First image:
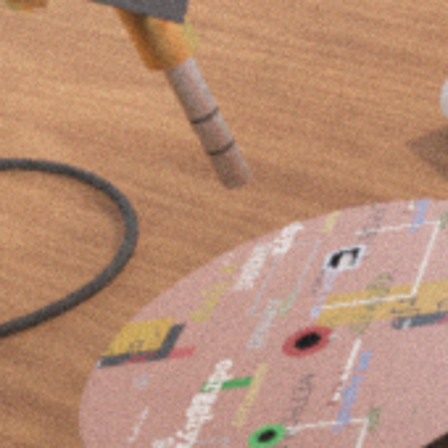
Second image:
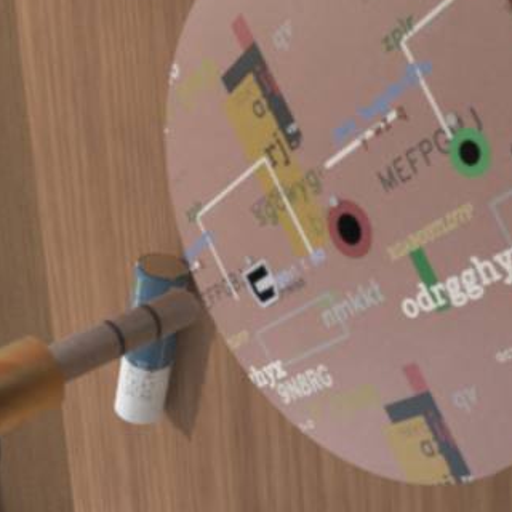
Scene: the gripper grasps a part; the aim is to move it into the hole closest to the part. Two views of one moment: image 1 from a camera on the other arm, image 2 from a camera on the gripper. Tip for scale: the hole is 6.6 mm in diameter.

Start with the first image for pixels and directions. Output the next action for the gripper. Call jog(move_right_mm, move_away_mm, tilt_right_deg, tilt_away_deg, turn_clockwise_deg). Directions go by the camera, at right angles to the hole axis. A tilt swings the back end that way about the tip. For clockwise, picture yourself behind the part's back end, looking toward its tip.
jog(0.6, -1.7, 4, 3, 0)
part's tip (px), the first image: (238, 183)
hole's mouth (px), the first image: (307, 341)
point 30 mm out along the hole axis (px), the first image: (258, 223)
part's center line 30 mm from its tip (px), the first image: (172, 54)
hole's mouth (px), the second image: (349, 229)
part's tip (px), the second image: (189, 303)
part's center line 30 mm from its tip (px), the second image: (42, 371)
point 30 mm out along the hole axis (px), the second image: (229, 277)
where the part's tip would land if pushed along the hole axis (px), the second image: (348, 237)
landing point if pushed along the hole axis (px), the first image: (303, 338)
